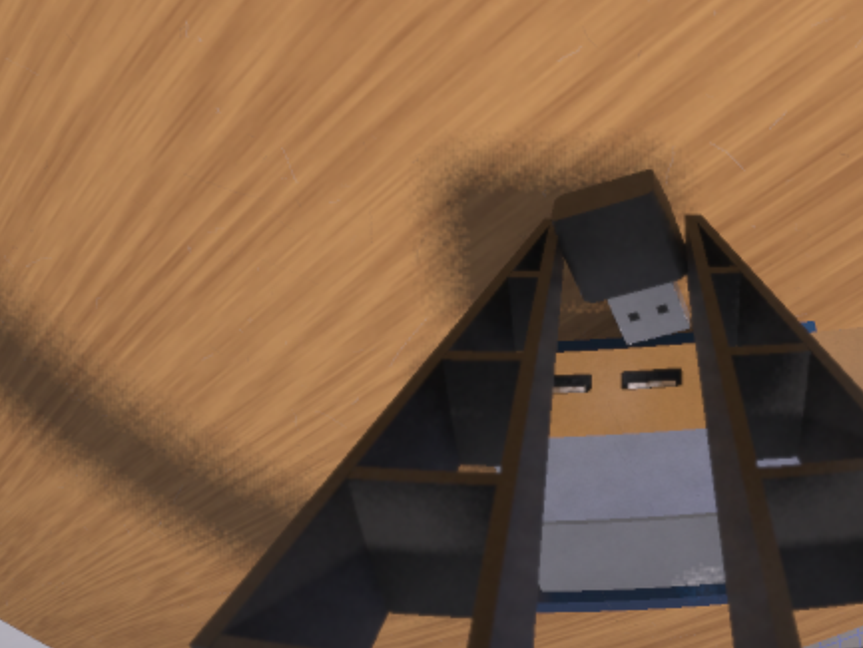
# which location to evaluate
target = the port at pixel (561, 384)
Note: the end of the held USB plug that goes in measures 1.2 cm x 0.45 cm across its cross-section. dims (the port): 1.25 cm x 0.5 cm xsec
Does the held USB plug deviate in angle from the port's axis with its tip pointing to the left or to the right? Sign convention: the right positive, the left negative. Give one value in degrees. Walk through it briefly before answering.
Tip at [658, 329]
20 mm back along its center line: [621, 240]
If it were straight, that would be at [650, 247]
The difference has a component of 25.9 px to the left
At about 5.99 px/mm, that's 25.9 / 5.99 = 4.3 mm
Its back end leans asin(4.3 / 20) = 12° that way, so its tip points to the right
Final answer: 12
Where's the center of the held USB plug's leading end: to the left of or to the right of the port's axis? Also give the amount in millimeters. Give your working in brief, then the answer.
Tip at [658, 329], port at [561, 384]
Gap along the axis ≈ 21.4 mm
Pushed straight in, it lands at [665, 401]
Its miss has a component of 100.3 px to the right
Scale that way ≈ 4.98 px/mm
Offset = 100.3 / 4.98 = 20.1 mm
Final answer: 20.1 mm right
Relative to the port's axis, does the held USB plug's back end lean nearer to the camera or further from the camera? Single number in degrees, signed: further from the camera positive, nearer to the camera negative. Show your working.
If it were straight, the held USB plug would be seen about 43° from end-on
It's seen about 55° from end-on
Its back end leans 55 - 43 = 12° further from the camera, so its tip points nearer to the camera
Final answer: 12
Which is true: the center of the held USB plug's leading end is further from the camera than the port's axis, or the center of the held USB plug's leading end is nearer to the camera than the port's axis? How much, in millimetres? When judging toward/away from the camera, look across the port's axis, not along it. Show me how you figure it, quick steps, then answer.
Tip at [658, 329], port at [561, 384]
Gap along the axis ≈ 21.4 mm
Pushed straight in, it lands at [665, 401]
Its miss has a component of 34.5 px nearer to the camera
Scale that way ≈ 3.81 px/mm
Offset = 34.5 / 3.81 = 9.1 mm
Final answer: 9.1 mm nearer
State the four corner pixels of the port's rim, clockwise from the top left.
[532, 376], [591, 373], [591, 392], [530, 395]
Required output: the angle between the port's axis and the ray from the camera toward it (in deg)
40
